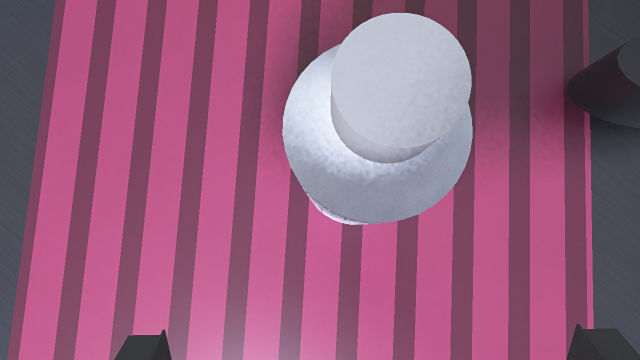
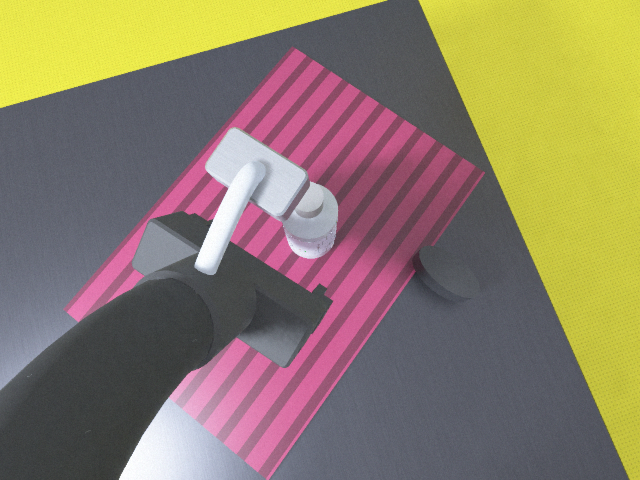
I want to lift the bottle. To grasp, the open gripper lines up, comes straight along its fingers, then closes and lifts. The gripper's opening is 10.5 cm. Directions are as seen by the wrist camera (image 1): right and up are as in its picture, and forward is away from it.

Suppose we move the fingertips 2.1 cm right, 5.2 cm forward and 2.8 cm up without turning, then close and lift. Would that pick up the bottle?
No
